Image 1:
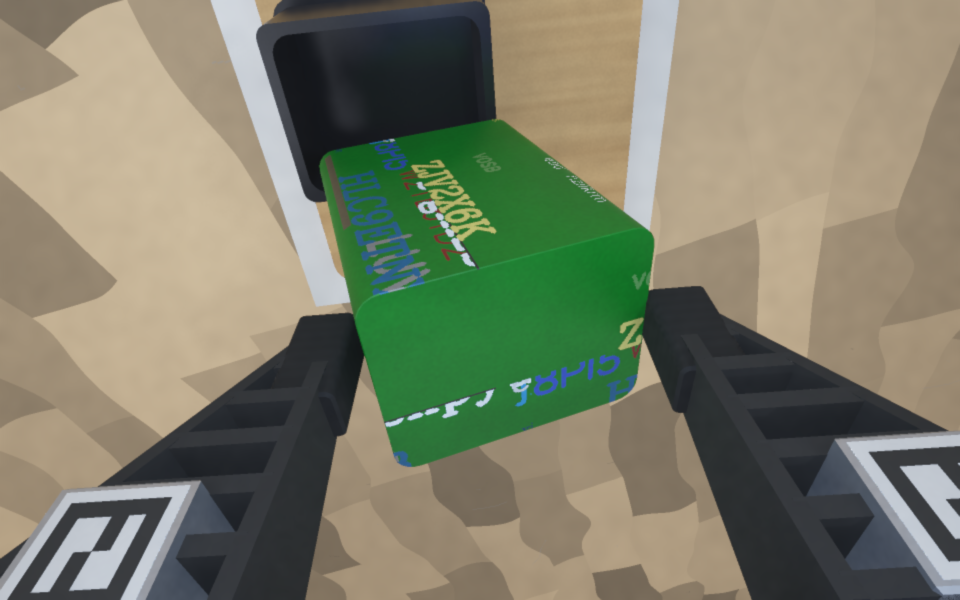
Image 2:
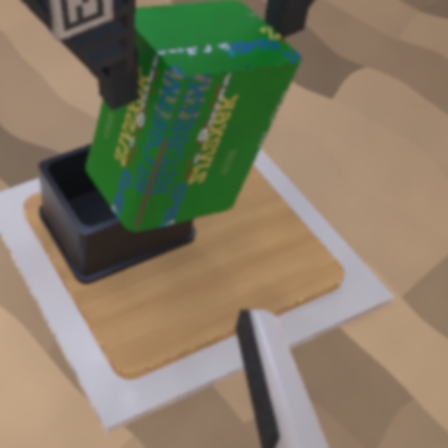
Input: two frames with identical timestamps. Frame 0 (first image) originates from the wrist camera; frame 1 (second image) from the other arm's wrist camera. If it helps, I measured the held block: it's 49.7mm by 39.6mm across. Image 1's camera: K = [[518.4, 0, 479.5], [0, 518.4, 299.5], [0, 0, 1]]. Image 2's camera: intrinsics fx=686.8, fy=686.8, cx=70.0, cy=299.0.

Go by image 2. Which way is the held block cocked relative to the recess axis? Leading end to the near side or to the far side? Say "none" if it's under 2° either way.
Near side

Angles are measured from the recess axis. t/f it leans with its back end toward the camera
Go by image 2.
false

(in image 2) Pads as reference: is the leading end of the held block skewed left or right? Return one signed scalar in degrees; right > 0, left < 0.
-17.8

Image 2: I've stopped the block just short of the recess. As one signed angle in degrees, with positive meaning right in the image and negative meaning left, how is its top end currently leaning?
10.6°

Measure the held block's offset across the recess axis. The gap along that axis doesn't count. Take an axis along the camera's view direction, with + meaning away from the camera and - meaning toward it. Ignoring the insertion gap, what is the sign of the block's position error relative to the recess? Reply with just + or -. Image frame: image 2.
-

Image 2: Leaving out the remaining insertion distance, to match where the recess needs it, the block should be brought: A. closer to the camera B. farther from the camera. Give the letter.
B

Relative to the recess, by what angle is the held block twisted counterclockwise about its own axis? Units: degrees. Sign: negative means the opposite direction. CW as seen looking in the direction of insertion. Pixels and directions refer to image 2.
0.0
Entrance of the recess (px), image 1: (389, 111)
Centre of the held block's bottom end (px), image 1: (428, 206)
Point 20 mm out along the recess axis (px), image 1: (386, 137)
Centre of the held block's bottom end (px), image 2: (159, 187)
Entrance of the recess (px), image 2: (117, 176)
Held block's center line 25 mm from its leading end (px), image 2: (177, 135)
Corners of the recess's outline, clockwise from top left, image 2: (43, 164), (147, 127), (193, 187), (84, 229)
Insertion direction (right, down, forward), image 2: [0.03, 0.56, 0.83]
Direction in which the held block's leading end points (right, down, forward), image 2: [-0.16, 0.63, 0.76]
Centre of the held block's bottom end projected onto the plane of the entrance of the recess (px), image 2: (157, 206)
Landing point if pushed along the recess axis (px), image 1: (427, 188)
